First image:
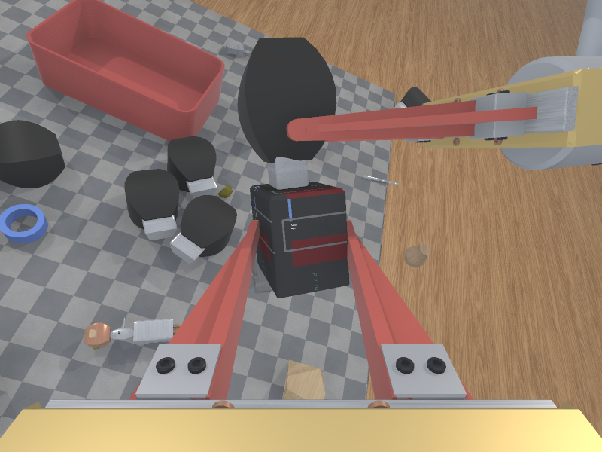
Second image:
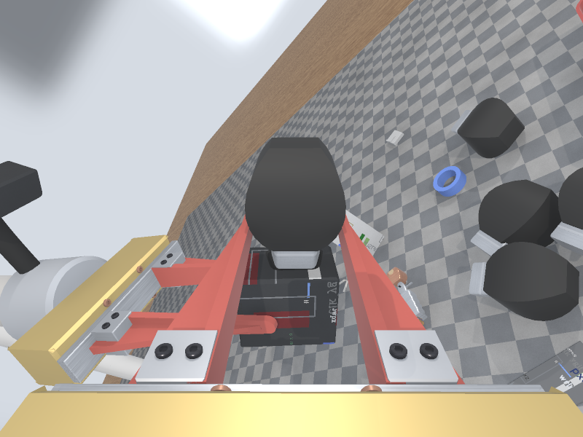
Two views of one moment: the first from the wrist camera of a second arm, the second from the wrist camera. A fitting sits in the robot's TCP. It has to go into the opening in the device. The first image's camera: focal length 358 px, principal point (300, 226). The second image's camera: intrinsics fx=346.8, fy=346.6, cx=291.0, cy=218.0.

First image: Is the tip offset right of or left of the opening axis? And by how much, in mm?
Right, 2.1 mm
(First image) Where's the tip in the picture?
(288, 185)
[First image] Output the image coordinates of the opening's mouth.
(284, 186)
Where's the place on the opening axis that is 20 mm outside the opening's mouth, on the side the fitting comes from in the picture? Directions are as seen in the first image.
(281, 146)
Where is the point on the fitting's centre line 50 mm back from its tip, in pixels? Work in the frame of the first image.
(280, 82)
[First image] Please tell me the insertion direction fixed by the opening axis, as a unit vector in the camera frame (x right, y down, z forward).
[0.07, 0.97, 0.22]
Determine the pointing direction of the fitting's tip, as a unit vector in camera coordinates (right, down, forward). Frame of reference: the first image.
[0.07, 0.97, 0.22]
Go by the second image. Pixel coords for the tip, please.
(295, 260)
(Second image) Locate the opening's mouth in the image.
(294, 258)
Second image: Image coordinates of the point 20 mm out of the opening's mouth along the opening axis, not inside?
(294, 227)
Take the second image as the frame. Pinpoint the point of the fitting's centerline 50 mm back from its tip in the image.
(295, 176)
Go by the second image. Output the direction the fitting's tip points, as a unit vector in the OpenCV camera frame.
[0.01, 0.89, 0.45]
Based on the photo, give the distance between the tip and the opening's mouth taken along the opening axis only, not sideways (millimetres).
0.1 mm
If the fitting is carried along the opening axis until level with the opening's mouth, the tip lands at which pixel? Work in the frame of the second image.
(295, 260)
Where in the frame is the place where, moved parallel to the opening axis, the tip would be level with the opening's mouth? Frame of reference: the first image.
(288, 185)
